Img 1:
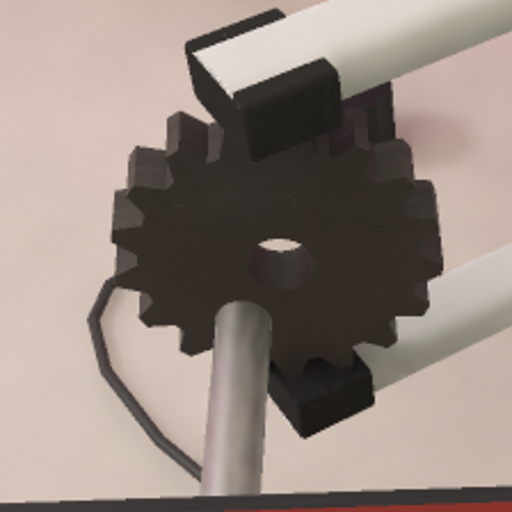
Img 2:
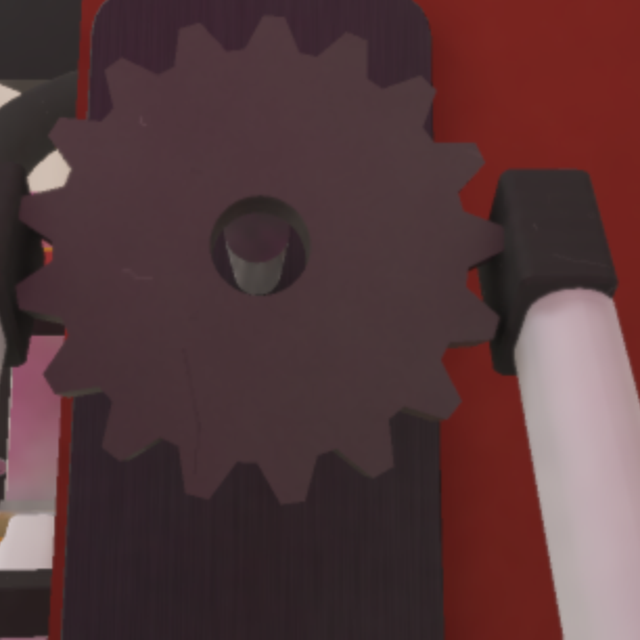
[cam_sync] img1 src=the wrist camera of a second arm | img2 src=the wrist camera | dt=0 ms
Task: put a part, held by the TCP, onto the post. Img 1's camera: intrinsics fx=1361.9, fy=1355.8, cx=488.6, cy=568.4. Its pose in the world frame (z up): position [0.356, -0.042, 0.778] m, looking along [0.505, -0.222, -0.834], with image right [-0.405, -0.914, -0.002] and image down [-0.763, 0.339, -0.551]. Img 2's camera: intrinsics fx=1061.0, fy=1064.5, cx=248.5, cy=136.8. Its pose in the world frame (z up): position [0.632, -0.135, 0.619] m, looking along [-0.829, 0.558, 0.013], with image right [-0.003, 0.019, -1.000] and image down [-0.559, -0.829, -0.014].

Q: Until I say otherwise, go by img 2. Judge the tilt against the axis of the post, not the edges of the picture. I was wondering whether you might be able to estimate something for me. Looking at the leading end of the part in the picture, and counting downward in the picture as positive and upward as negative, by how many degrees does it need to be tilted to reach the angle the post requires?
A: -3°
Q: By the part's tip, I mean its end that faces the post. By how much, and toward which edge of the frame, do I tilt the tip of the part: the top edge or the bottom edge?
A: 3° toward the top edge
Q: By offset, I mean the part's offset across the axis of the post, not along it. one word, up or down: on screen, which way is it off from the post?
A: down
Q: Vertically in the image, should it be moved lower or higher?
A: Higher
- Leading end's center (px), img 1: (280, 264)
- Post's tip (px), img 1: (244, 320)
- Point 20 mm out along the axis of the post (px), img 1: (251, 232)
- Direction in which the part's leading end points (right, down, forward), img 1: [0.10, 0.82, -0.56]
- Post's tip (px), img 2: (256, 229)
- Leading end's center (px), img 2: (259, 258)
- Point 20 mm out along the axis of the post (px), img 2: (256, 206)
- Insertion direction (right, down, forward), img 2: [0.01, 0.22, 0.98]
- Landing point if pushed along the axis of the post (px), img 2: (259, 269)
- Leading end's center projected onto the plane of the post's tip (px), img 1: (276, 321)
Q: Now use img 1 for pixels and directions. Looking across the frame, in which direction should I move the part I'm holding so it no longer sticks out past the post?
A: To the left.
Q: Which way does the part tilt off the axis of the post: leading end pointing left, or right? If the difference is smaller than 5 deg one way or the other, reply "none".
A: none
